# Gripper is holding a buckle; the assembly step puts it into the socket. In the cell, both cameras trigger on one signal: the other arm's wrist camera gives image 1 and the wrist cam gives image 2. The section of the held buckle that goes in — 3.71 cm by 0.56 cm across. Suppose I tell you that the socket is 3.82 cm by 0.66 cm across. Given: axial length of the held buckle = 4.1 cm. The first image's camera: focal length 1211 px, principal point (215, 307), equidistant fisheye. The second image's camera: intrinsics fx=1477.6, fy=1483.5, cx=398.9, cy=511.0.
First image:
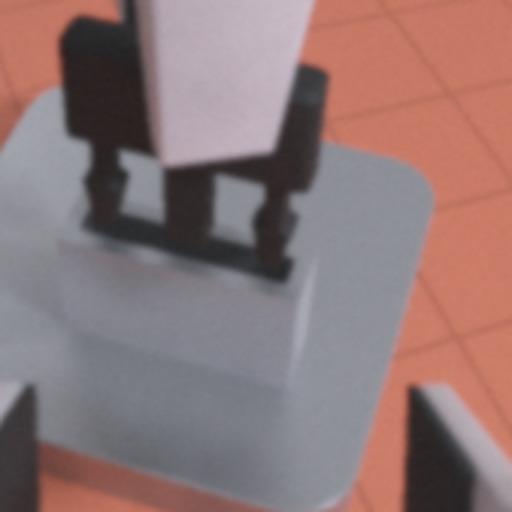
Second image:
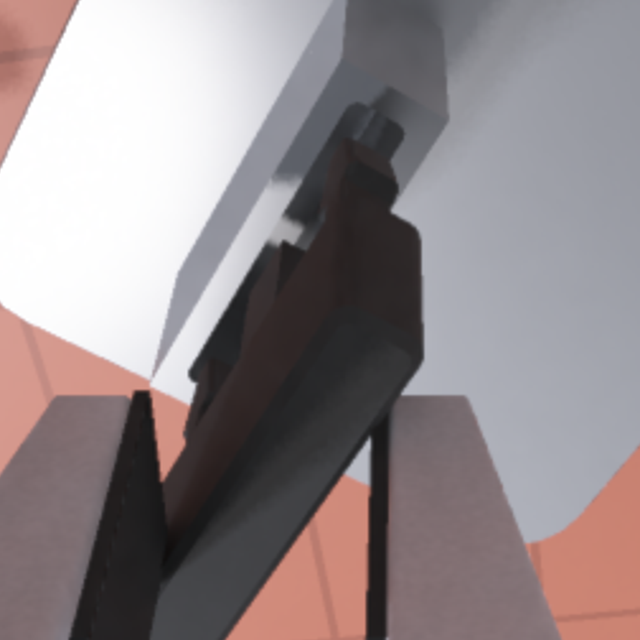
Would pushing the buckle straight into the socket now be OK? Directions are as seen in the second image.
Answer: Yes. It's lined up and straight, so slide it straight in.
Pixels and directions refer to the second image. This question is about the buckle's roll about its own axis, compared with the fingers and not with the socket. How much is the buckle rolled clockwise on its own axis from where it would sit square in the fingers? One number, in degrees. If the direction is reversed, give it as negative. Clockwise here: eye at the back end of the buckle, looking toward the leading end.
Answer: 31.1
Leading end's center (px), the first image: (189, 233)
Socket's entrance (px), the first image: (186, 243)
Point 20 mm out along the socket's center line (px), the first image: (187, 162)
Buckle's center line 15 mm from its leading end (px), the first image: (189, 172)
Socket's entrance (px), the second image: (290, 261)
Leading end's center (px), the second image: (289, 276)
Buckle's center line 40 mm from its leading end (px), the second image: (262, 506)
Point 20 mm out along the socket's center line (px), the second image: (278, 360)
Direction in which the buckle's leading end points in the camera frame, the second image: [0.00, -0.61, 0.79]
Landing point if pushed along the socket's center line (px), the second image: (291, 265)
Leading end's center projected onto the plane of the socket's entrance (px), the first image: (188, 242)
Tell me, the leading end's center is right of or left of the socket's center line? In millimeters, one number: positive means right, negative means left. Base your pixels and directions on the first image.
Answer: 0.5
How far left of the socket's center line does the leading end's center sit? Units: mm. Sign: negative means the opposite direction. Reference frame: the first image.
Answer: -0.5
